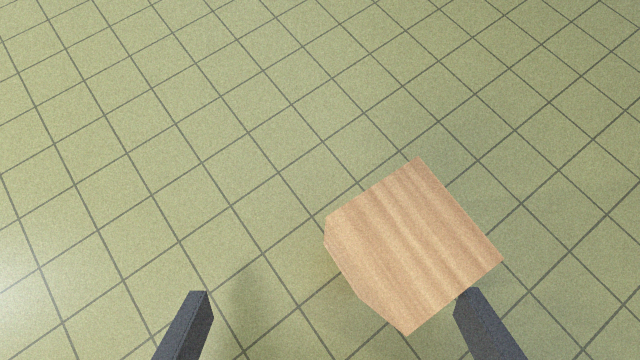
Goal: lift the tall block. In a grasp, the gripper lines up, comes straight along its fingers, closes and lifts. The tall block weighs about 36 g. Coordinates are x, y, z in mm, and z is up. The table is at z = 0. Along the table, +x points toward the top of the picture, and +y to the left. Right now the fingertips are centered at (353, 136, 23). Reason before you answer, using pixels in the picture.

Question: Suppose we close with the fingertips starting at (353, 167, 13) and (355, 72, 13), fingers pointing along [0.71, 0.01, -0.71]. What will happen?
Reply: Open fingertips: (259, 298) and (484, 295)
Their height above the table: 13 mm
Way in: clear.
The fingers overlap it by 9 mm from their tips.
They meet a corner or a slope.
That's too steep for friction to hold.
Answer: It slips out as the fingers close.
